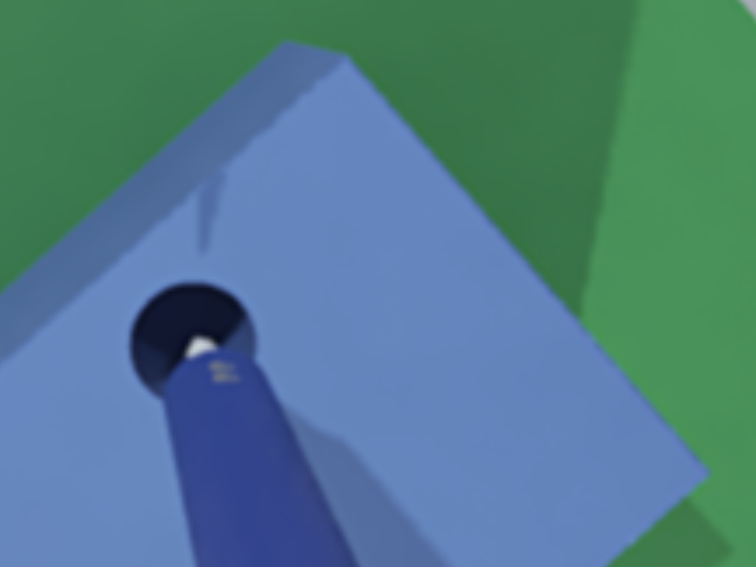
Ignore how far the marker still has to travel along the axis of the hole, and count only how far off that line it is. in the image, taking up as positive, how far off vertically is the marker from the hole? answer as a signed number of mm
+1.9 mm
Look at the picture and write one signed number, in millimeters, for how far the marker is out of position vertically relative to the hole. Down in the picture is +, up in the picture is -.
-1.9 mm
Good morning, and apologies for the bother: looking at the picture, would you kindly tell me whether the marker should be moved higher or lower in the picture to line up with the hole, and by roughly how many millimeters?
Lower, by 1.9 mm
